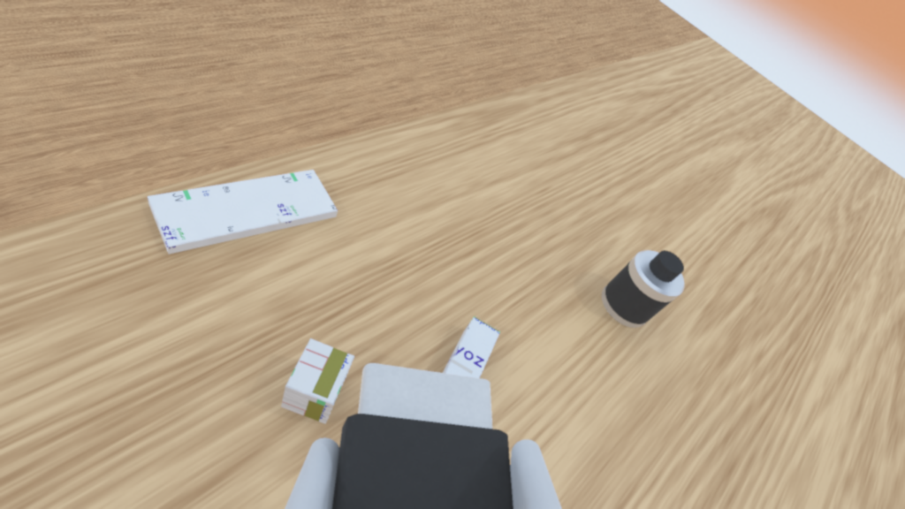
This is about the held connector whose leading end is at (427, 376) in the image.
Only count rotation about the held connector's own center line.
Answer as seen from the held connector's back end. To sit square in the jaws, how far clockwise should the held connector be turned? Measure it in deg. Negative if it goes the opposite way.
-16
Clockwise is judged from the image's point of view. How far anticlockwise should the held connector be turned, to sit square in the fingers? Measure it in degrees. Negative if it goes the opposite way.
+16
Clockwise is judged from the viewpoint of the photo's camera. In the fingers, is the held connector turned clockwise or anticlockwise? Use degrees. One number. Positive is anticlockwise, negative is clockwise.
-16
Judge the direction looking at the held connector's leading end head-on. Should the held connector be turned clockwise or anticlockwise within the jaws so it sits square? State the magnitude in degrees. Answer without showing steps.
clockwise, 16 degrees
